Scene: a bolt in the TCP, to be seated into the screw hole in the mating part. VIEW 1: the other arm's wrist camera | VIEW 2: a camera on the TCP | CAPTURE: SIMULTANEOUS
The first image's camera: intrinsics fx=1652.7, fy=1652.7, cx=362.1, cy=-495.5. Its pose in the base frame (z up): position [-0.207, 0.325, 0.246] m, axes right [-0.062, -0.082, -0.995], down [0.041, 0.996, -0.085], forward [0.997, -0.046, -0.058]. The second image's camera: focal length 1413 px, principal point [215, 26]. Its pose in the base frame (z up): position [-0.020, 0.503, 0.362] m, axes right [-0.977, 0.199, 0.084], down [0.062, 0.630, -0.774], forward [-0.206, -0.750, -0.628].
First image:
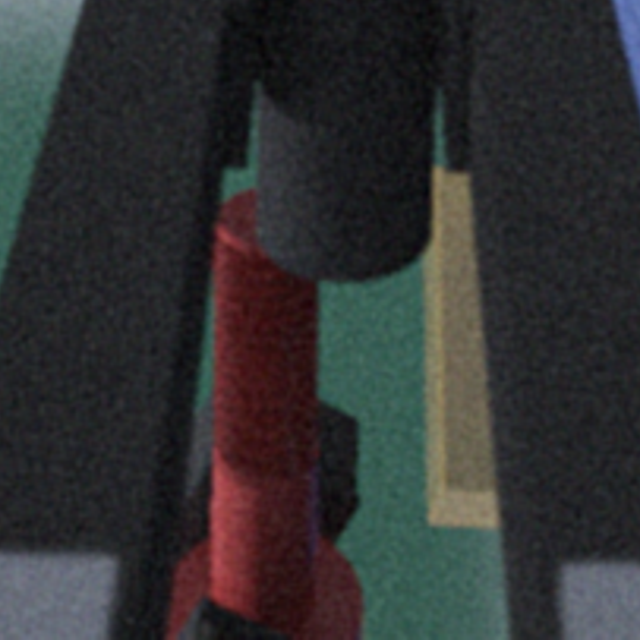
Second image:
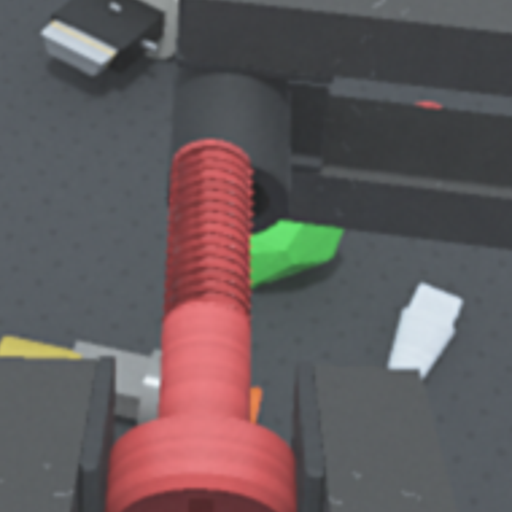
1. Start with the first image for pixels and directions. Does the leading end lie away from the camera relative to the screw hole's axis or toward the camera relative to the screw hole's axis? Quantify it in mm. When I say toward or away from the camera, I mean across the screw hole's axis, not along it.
3 mm away

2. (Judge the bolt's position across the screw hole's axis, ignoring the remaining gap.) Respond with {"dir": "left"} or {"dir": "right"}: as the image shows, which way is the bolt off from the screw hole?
{"dir": "left"}

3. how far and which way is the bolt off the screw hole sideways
7 mm left
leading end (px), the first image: [268, 214]
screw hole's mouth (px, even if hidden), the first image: [345, 230]
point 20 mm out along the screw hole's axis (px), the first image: [341, 429]
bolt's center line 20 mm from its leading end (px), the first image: [266, 410]
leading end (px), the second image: [211, 165]
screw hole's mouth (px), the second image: [228, 201]
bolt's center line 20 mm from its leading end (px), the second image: [207, 299]
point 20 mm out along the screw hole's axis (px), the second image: [226, 335]
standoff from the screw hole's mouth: 0 mm
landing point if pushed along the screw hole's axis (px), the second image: [211, 164]
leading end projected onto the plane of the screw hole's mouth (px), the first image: [268, 213]
